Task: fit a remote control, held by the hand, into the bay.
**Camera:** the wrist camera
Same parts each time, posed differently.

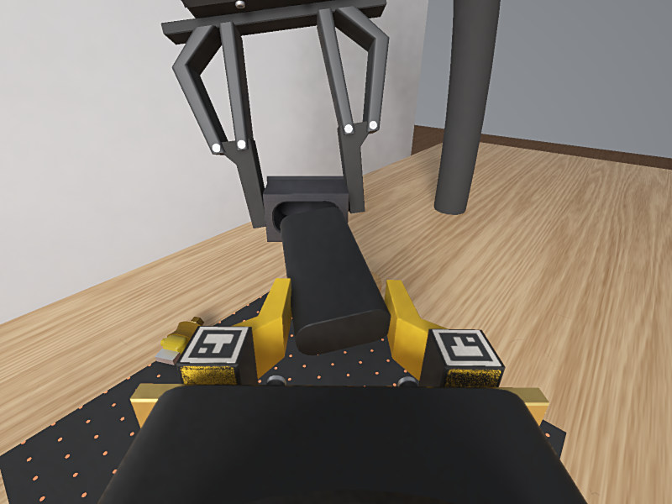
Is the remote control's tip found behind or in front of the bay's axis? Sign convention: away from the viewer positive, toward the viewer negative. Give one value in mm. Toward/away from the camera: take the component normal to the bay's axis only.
0.2
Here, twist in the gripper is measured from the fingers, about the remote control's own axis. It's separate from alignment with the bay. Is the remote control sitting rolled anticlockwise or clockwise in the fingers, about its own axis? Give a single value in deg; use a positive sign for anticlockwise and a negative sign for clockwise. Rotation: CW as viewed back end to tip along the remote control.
7
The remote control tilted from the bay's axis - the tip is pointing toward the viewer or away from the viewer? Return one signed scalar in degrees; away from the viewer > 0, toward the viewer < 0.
-6
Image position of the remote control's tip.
[312, 224]
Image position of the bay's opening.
[306, 218]
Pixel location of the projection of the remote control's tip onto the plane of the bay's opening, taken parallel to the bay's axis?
[312, 219]
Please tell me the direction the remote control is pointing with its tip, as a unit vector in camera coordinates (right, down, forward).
[-0.20, -0.57, 0.80]

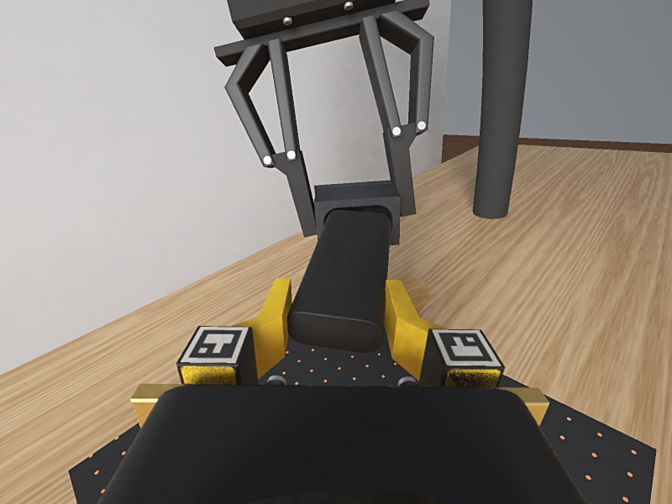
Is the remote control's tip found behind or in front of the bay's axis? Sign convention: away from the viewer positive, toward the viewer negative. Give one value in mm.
-1.0
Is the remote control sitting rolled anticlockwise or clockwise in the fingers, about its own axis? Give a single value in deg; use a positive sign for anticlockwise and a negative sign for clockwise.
1
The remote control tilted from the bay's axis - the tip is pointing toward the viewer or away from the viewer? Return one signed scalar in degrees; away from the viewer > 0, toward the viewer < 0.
-7
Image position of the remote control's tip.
[358, 225]
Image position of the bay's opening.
[358, 224]
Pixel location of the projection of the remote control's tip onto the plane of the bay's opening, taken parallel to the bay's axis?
[358, 222]
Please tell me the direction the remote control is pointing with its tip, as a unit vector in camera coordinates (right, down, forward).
[0.17, -0.56, 0.81]

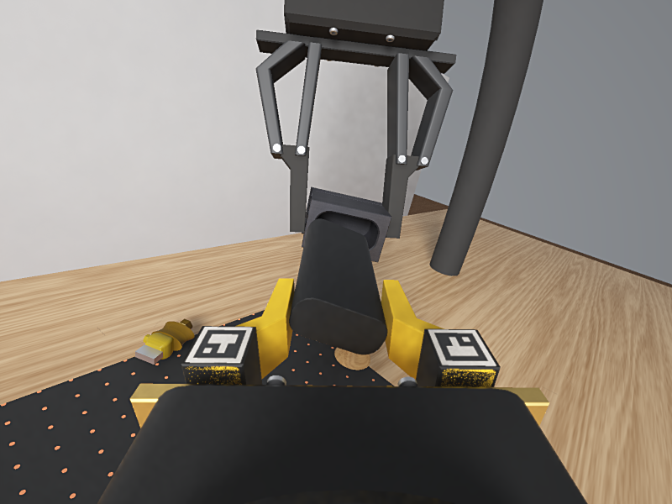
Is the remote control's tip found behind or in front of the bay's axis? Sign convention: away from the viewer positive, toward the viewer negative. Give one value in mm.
1.6
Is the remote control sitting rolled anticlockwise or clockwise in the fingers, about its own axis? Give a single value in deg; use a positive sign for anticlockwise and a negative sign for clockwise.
-22
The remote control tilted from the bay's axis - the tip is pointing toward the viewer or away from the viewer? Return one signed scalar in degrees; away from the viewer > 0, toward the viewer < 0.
-4
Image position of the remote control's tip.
[336, 239]
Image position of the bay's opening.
[346, 232]
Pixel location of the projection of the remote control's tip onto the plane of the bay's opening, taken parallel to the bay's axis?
[336, 236]
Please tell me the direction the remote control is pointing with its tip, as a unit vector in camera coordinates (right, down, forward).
[0.00, -0.44, 0.90]
